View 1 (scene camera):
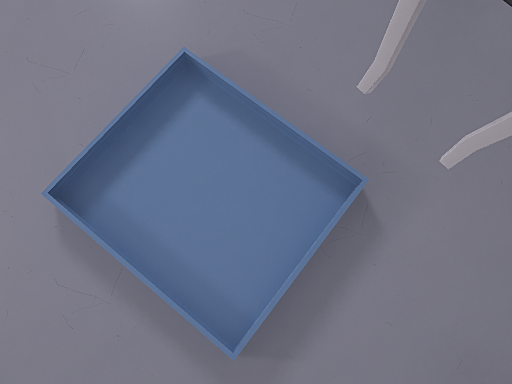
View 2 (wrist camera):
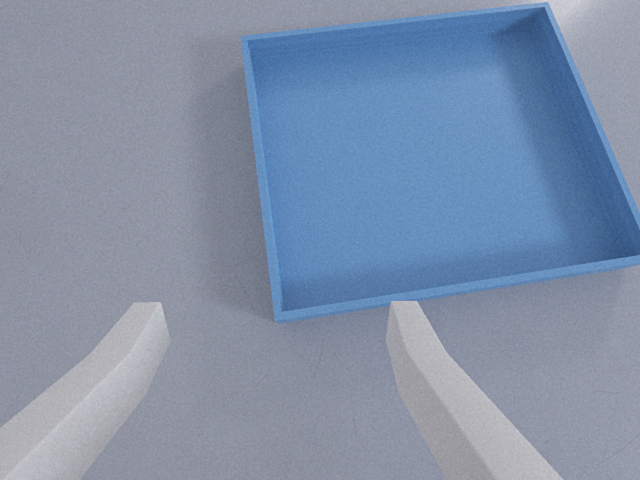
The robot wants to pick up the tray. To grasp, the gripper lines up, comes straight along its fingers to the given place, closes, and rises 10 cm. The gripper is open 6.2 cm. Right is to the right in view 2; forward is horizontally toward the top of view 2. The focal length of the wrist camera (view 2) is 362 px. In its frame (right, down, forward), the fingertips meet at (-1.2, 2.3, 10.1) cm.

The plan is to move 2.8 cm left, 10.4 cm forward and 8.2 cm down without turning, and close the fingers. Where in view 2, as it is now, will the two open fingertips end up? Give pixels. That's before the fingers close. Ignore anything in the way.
(195, 146) and (303, 146)

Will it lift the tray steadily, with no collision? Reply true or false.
false

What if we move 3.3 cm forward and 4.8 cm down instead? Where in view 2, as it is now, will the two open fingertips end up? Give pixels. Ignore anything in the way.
(218, 252) and (362, 252)

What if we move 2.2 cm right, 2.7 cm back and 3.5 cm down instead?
(258, 408) and (434, 406)

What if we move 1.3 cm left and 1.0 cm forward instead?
(123, 285) and (340, 284)

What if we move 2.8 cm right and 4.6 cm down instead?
(279, 330) and (433, 329)

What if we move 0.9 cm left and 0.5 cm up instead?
(126, 321) and (359, 320)

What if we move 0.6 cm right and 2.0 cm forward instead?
(196, 252) and (405, 251)

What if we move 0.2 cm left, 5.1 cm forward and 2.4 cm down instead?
(200, 189) and (362, 190)

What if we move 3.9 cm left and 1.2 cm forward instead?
(34, 280) and (252, 279)
